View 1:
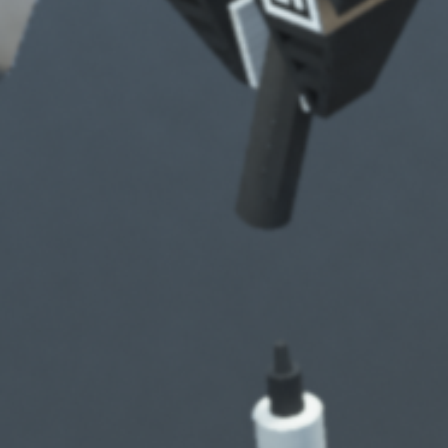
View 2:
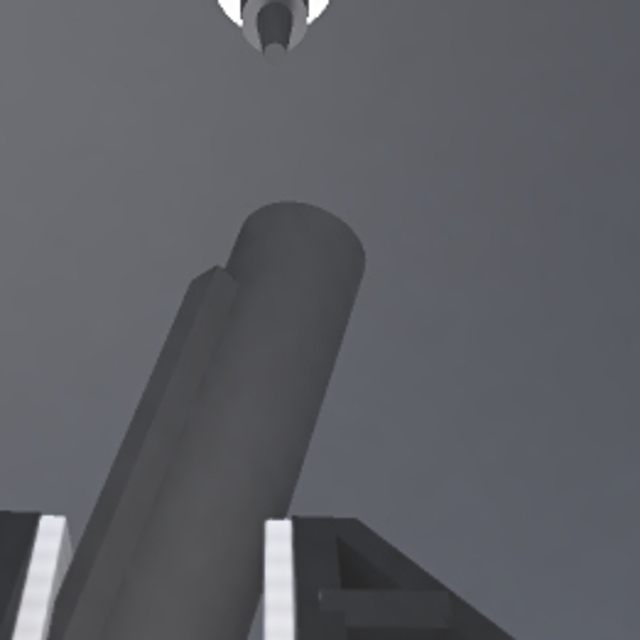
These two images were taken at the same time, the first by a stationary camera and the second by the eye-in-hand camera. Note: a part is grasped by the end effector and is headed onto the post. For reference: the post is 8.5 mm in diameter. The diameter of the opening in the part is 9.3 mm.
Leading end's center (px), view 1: (263, 213)
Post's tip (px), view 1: (280, 343)
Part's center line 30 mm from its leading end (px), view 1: (286, 97)
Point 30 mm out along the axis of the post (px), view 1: (266, 224)
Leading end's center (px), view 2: (302, 251)
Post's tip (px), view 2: (274, 54)
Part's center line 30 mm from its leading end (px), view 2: (203, 525)
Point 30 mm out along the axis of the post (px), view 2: (275, 232)
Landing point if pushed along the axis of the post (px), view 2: (296, 64)
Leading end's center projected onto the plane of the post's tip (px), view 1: (277, 337)
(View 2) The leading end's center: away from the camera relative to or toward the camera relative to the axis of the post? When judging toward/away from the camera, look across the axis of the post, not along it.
Away
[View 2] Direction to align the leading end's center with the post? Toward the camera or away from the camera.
Toward
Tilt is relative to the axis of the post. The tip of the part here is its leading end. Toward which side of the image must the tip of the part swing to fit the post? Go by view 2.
Left
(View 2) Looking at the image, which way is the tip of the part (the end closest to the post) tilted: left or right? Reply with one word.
right
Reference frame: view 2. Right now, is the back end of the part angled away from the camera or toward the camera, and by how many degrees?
Away from the camera, 5.4 degrees
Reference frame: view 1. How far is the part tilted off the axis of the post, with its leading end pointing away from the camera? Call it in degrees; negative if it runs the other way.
9.3
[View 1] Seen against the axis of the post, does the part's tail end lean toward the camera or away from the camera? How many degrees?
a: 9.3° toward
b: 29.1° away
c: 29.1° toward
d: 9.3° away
a
